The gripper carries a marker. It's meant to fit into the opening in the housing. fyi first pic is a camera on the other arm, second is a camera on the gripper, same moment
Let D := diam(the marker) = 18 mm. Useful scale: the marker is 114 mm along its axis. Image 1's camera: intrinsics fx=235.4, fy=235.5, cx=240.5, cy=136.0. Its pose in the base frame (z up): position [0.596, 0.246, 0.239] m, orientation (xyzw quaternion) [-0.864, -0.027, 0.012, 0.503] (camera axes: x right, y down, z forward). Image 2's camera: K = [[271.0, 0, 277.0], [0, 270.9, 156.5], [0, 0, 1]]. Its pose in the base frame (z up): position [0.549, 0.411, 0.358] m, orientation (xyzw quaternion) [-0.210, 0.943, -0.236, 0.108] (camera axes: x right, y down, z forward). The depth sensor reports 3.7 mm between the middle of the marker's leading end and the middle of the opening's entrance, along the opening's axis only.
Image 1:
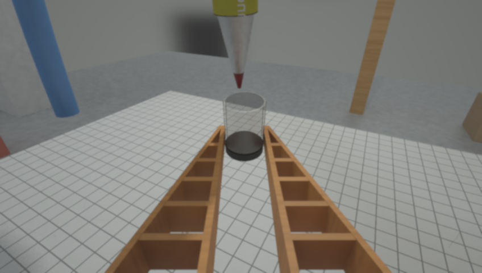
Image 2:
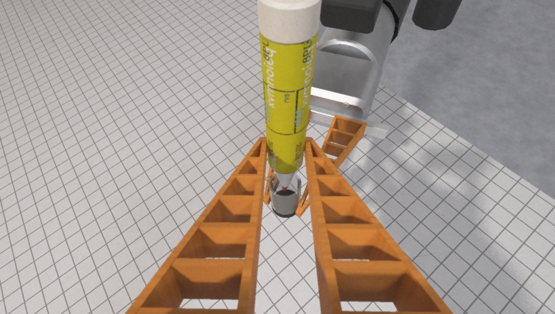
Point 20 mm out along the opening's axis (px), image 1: (244, 59)
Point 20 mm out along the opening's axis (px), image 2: (284, 165)
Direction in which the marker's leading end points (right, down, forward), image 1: [0.04, 0.80, 0.60]
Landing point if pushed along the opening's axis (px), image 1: (239, 94)

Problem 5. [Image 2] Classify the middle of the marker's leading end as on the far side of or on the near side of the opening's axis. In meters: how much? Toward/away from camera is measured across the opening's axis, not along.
Near side, 0.0071 m

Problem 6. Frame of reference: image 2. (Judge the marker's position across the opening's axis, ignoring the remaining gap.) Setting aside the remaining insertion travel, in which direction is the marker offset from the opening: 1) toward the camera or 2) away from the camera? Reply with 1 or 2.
1
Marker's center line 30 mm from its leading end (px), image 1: (236, 21)
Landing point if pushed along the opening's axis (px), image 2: (284, 192)
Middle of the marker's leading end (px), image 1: (239, 87)

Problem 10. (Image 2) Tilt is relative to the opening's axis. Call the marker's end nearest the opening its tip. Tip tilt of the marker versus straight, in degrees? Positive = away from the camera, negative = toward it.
+2°

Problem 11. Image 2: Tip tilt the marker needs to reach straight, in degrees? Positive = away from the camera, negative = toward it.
-2°
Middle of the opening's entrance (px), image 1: (244, 101)

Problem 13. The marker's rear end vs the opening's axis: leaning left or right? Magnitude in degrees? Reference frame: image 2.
Right, 2 deg

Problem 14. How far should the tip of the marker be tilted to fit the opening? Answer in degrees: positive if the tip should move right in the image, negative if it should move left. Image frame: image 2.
+2°
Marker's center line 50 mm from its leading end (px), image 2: (285, 138)
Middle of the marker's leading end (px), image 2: (284, 189)
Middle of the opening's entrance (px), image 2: (285, 183)

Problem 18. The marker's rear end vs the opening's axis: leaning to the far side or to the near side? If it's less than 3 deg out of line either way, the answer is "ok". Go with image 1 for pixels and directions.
ok

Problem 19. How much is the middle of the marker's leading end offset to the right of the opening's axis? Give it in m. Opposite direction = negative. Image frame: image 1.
-0.0025

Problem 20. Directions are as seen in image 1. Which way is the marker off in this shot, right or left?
It's off to the left.
